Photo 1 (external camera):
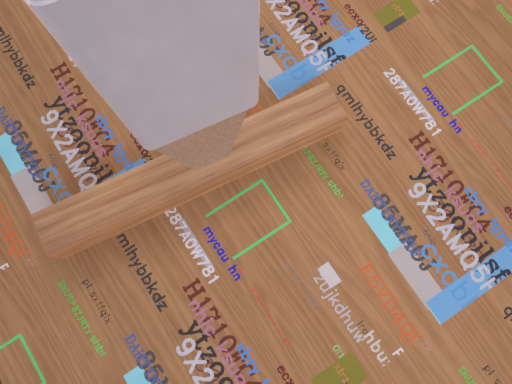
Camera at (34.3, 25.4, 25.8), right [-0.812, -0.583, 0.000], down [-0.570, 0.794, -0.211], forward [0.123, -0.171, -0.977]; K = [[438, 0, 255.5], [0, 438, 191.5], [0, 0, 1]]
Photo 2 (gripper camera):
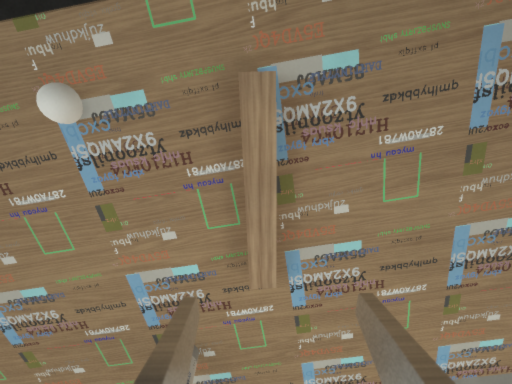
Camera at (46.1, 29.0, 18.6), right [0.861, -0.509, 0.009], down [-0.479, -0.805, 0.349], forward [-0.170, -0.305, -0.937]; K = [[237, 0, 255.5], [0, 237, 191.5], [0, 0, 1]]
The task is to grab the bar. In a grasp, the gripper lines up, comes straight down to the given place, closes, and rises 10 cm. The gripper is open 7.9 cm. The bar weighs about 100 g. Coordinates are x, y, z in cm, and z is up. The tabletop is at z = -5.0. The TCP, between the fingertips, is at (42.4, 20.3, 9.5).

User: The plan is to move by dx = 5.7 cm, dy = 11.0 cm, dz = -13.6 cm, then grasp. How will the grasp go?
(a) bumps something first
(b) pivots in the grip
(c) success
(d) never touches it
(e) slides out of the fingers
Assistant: c
